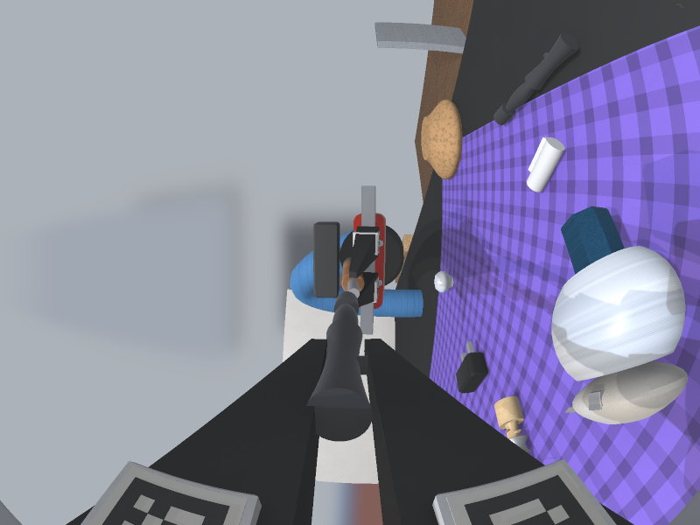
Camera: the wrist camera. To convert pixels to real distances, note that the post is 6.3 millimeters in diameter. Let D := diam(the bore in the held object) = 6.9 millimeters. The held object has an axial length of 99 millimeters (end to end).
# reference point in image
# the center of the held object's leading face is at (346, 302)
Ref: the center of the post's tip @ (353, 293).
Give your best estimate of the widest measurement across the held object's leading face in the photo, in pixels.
22 px
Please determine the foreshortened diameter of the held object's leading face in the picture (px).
21 px
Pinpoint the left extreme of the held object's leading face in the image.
(336, 302)
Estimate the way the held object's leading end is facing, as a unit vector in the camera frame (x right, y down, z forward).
[0.00, -0.06, 1.00]
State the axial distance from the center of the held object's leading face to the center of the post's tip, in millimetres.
12.7 mm
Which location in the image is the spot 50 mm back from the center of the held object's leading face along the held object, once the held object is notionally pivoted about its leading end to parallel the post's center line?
(346, 349)
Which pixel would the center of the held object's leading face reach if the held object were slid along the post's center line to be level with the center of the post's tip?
(346, 294)
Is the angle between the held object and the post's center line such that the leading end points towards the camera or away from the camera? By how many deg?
away, 7.7°
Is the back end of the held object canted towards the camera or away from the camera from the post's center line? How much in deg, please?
towards, 7.7°
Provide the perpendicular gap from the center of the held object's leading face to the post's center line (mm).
3.8 mm
